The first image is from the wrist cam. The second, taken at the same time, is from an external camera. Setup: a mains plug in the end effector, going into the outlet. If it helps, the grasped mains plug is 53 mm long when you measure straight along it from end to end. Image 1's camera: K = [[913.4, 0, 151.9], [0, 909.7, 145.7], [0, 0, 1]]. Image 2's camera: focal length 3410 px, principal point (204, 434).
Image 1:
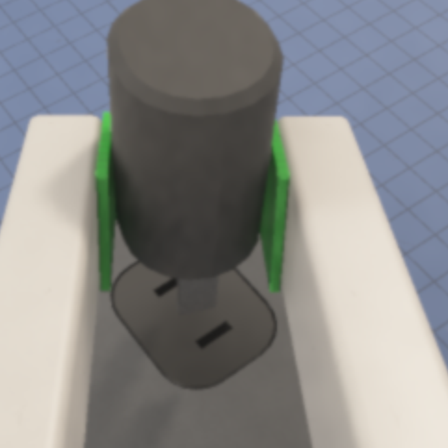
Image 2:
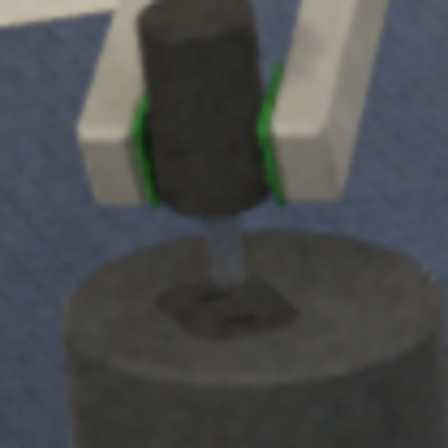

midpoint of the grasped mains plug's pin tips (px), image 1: (184, 278)
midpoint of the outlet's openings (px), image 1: (192, 308)
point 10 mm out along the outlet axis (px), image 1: (189, 278)
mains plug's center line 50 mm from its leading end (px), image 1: (193, 57)
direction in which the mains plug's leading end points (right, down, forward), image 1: [0.00, 0.68, 0.73]
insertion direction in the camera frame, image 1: [0.07, 0.64, 0.76]
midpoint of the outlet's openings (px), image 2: (227, 308)
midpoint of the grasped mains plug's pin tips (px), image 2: (228, 271)
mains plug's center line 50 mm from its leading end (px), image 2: (195, 23)
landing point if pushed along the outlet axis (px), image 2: (230, 310)
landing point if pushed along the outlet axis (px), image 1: (186, 302)

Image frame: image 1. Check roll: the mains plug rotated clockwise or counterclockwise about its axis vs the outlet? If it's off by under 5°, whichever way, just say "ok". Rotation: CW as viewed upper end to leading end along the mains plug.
clockwise

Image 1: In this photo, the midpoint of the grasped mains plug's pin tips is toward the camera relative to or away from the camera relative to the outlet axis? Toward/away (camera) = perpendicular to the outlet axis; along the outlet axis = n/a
away

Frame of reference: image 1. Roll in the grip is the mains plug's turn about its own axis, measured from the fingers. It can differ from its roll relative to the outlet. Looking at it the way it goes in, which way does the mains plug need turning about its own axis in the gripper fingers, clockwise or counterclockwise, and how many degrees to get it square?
17° clockwise

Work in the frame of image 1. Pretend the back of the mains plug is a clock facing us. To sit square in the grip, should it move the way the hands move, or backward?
It should move the way the hands move, 17°.

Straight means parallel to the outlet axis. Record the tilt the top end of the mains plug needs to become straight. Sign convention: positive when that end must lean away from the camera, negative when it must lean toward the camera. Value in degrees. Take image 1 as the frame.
-3°

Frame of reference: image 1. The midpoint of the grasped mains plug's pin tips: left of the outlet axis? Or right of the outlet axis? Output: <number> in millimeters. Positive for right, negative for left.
-0.8

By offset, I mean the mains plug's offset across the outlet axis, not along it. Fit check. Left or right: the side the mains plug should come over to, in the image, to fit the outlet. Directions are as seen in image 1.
Right

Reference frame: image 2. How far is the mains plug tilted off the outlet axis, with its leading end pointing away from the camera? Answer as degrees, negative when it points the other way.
2

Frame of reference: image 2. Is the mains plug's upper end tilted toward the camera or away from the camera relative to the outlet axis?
toward
